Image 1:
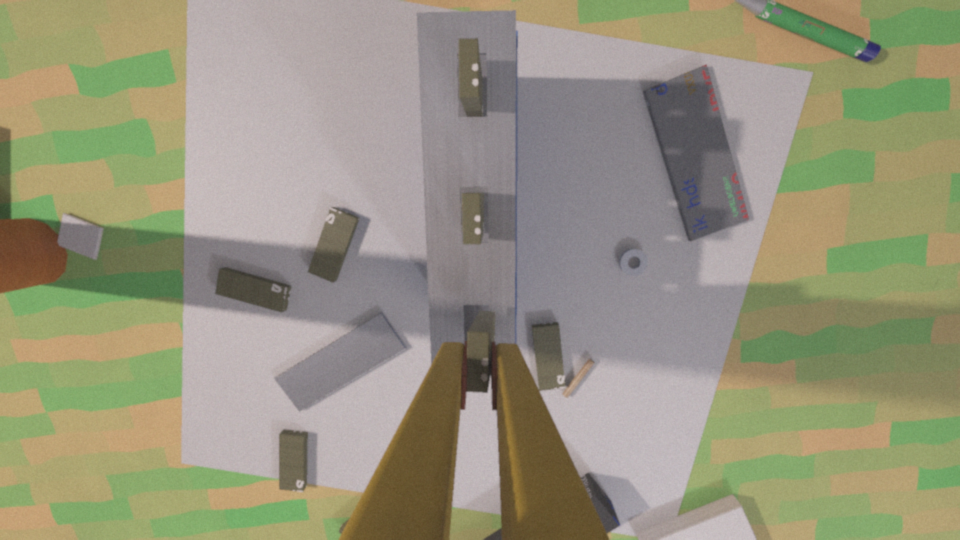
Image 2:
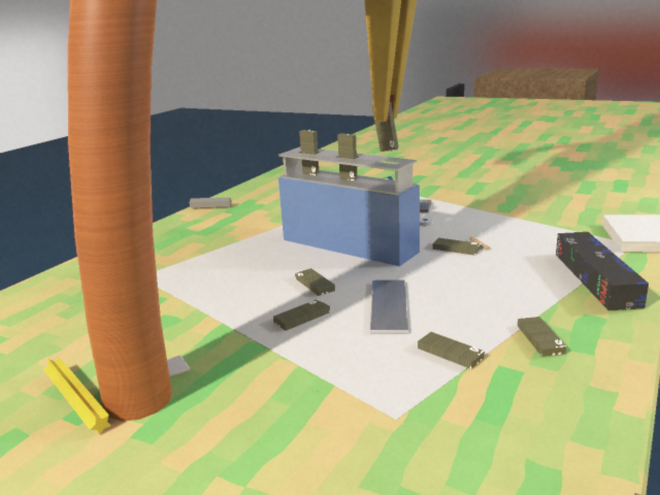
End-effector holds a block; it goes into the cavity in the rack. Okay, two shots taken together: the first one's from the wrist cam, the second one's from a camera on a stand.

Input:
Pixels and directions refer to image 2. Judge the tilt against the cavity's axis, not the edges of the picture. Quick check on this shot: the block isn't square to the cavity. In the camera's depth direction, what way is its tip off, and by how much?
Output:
Toward the camera, 3°

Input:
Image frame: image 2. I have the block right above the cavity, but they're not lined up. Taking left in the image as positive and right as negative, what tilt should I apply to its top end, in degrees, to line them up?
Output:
-9°

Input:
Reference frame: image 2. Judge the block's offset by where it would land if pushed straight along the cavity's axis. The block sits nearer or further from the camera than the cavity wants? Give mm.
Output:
Further, 5 mm.

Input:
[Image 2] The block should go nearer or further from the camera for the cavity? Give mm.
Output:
Nearer, 5 mm.
